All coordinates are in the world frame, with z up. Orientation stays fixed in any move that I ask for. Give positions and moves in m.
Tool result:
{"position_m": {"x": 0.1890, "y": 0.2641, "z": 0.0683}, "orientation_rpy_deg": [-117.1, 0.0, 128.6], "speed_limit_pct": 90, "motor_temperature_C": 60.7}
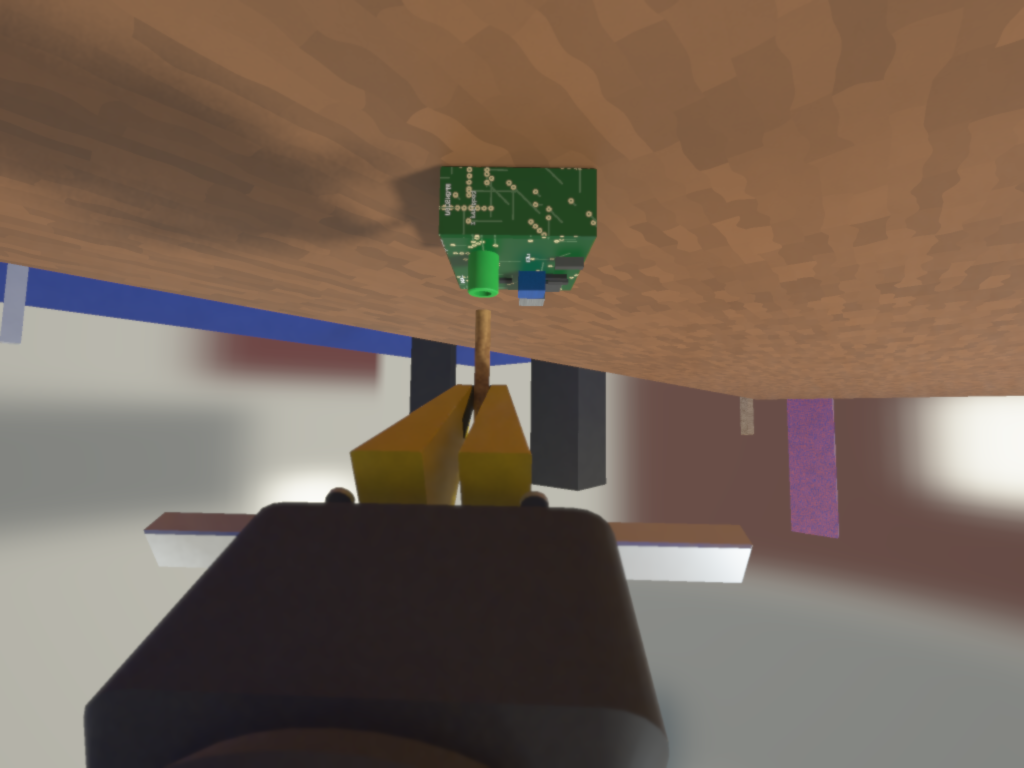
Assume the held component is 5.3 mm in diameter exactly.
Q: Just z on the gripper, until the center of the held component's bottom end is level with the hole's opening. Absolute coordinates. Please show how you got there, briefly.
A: Now at {"x": 0.1890, "y": 0.2641, "z": 0.0683}
Move by {"x": 0.0000, "y": 0.0000, "z": -0.0047}
x: 0.1890 + 0.0000 = 0.1890
y: 0.2641 + 0.0000 = 0.2641
z: 0.0683 - 0.0047 = 0.0636
So: {"x": 0.1890, "y": 0.2641, "z": 0.0636}
